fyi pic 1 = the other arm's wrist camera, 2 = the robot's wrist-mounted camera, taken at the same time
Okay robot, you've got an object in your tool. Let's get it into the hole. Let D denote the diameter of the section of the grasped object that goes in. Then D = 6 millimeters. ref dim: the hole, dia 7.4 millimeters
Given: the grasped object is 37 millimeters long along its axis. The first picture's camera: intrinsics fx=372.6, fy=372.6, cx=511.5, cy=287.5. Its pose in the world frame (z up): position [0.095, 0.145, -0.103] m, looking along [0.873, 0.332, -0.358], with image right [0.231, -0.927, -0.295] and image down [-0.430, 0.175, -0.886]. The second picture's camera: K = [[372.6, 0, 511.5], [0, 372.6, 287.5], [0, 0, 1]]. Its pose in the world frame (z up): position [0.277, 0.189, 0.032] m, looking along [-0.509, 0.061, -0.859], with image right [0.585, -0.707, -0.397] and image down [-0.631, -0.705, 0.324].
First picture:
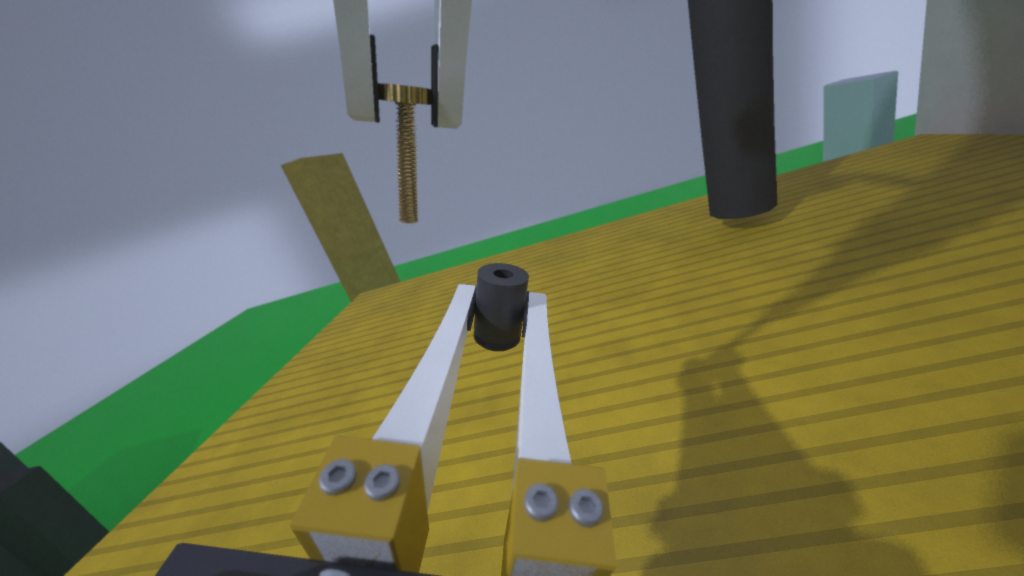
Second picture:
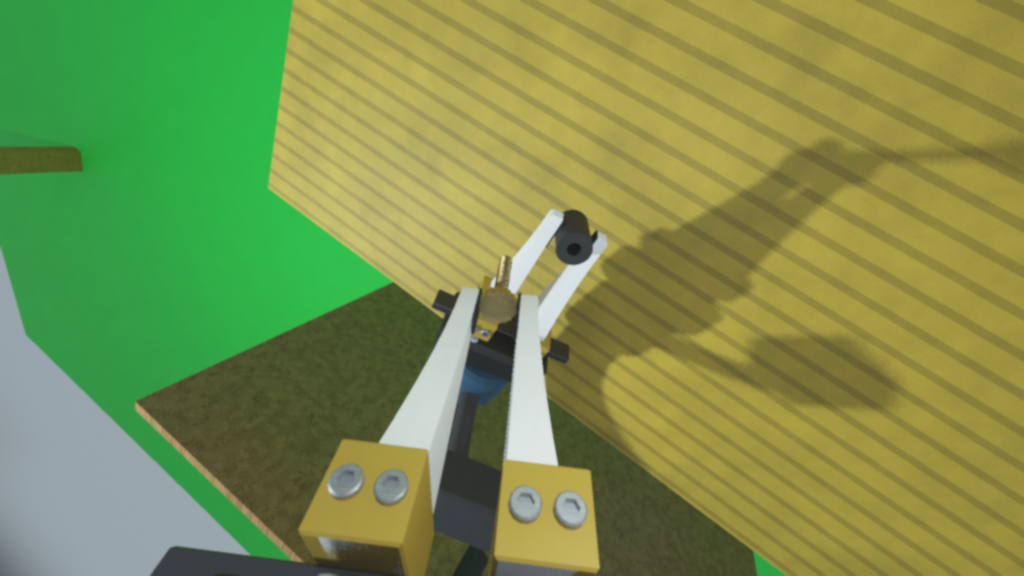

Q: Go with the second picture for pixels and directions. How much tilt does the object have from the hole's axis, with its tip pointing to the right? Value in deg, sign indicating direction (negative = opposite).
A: -0.4

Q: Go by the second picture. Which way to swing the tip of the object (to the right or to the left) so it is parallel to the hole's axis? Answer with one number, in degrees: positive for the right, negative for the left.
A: 0.4

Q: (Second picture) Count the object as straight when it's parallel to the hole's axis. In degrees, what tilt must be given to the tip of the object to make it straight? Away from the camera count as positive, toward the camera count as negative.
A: -2.8°

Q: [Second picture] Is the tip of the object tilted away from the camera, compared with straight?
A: Yes

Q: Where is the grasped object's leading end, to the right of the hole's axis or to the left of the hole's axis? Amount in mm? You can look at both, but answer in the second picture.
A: 32 mm left

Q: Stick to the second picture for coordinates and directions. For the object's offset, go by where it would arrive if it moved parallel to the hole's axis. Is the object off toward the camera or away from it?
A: toward

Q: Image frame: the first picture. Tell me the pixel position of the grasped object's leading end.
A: (408,221)

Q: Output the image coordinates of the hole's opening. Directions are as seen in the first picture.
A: (503,273)

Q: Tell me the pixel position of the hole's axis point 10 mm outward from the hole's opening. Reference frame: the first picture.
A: (506,247)

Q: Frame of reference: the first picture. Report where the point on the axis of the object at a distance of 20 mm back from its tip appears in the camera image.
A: (406,153)

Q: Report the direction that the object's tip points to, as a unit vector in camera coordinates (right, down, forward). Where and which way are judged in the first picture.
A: [-0.09, 0.90, 0.42]

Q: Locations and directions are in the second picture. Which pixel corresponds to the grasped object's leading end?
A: (506,260)

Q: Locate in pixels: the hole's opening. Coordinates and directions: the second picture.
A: (574,249)

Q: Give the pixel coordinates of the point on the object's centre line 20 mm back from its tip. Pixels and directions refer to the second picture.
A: (501,283)

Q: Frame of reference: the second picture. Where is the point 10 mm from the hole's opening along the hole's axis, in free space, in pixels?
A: (575,259)

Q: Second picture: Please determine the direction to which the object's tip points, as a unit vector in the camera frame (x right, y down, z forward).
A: [0.07, -0.54, 0.84]

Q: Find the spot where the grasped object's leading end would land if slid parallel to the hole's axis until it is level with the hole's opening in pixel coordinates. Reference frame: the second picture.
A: (509,240)

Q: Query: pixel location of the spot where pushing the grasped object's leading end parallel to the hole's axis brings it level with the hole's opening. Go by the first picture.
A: (410,276)

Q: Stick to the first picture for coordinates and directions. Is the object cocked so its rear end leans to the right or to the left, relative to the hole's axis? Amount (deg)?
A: 0.5° left

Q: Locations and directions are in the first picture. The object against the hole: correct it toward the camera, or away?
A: away

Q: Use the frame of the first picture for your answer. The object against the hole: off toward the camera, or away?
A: toward the camera

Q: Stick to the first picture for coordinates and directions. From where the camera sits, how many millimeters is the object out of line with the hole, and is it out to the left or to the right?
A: 32 mm, to the left

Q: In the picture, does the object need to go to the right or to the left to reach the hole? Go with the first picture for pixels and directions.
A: It needs to go to the right.
